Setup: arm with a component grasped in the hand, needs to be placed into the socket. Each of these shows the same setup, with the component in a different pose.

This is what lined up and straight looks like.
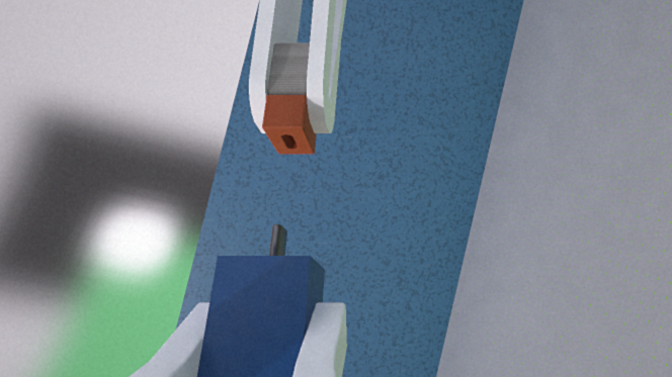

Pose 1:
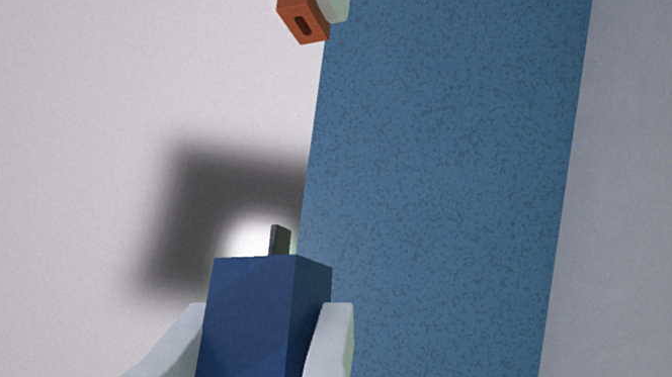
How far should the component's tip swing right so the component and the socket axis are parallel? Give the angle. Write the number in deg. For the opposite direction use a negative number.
0
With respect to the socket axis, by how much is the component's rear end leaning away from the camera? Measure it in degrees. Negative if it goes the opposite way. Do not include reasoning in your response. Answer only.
0
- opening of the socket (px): [303, 26]
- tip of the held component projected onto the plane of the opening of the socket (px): [304, 26]
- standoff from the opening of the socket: 55.4 mm

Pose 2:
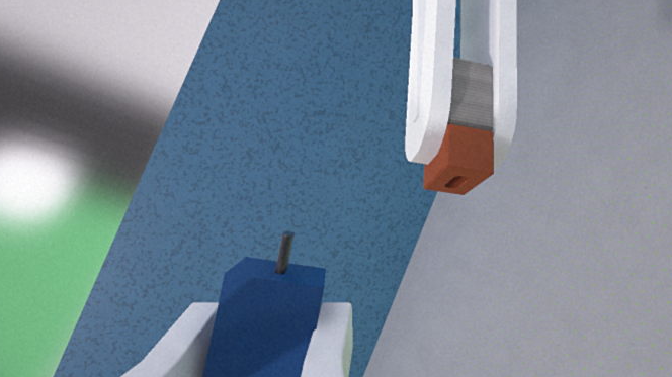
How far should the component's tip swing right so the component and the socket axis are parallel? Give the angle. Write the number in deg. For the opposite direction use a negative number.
-4
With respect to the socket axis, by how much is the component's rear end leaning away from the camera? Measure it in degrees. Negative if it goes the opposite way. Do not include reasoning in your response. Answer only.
16
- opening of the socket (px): [456, 182]
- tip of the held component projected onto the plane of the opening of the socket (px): [298, 180]
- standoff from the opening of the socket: 11.3 mm

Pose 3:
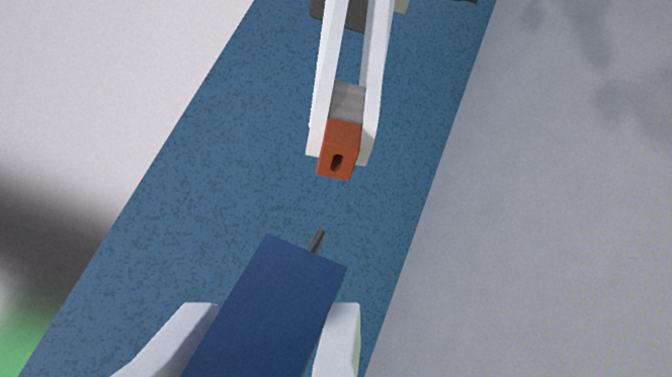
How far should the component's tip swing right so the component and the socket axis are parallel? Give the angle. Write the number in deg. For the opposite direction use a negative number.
-17
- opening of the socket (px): [336, 163]
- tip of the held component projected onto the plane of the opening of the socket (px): [332, 162]
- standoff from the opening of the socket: 20.7 mm

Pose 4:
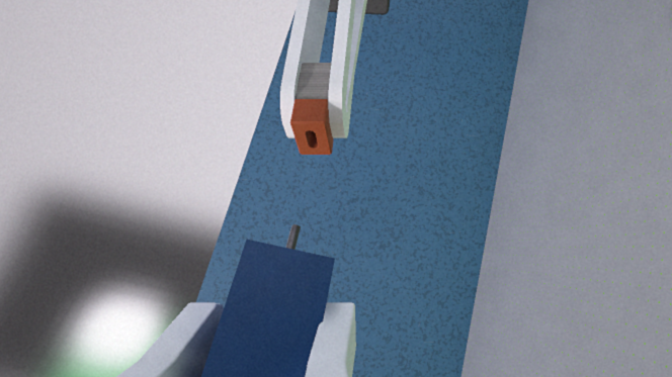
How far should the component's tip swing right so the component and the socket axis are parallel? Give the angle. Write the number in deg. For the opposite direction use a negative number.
-5
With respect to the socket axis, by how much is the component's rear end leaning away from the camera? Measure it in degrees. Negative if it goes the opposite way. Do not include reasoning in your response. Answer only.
3
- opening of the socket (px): [311, 139]
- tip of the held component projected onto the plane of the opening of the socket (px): [310, 130]
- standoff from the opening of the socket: 28.9 mm

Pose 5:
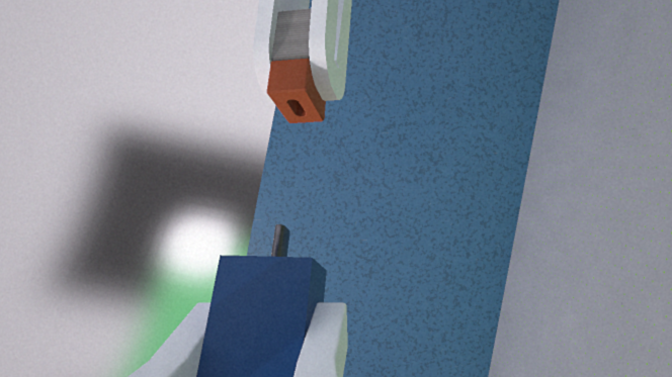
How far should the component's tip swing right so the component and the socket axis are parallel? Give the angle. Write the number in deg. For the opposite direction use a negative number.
-1
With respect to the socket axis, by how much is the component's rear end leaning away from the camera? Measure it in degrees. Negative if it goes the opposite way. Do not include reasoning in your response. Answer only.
1
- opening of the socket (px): [297, 108]
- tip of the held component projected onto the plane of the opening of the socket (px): [295, 116]
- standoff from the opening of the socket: 27.5 mm

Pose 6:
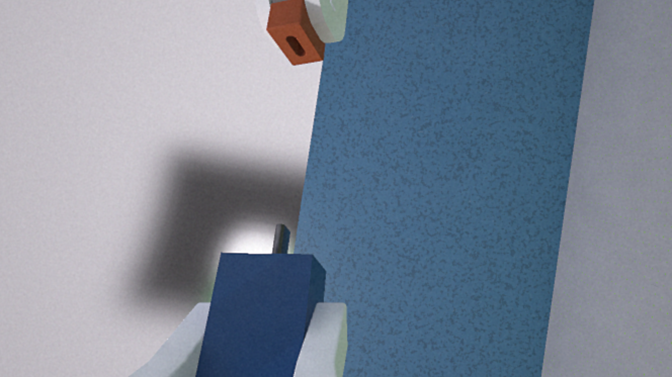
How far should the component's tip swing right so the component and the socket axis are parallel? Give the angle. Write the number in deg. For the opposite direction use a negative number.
-1
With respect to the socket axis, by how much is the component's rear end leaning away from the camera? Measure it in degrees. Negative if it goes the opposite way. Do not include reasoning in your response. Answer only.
-1
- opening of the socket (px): [296, 46]
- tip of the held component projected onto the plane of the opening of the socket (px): [304, 60]
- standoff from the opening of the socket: 45.6 mm

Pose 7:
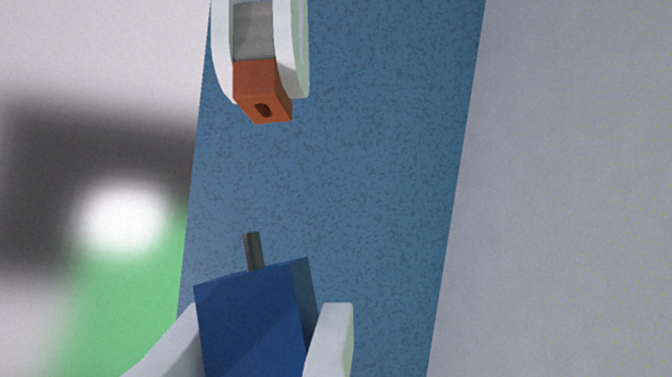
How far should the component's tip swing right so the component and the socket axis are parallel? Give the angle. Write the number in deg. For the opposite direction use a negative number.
9
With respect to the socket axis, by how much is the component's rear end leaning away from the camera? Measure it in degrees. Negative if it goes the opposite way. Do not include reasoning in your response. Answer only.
5
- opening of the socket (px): [264, 111]
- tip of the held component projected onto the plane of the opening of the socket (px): [250, 112]
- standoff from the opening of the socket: 26.5 mm
